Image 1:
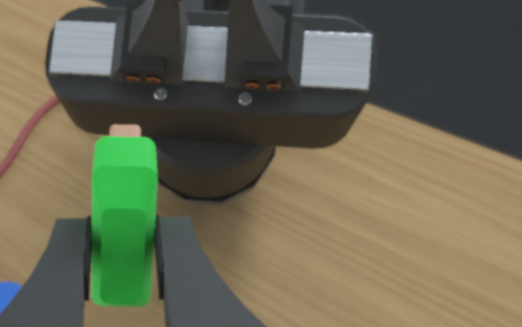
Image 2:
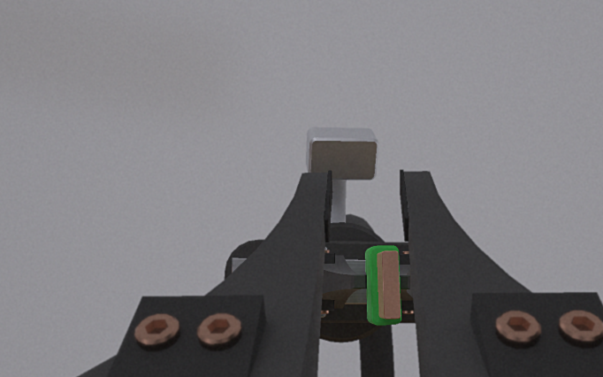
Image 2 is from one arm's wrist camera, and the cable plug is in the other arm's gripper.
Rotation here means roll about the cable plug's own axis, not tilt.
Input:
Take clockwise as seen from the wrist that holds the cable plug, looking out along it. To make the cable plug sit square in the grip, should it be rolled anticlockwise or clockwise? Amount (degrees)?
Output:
Anticlockwise, 2 deg
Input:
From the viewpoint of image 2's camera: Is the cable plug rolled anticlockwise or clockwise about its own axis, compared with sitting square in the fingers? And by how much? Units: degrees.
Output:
Anticlockwise, 2 deg
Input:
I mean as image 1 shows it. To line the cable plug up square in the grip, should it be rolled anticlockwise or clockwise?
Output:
Anticlockwise
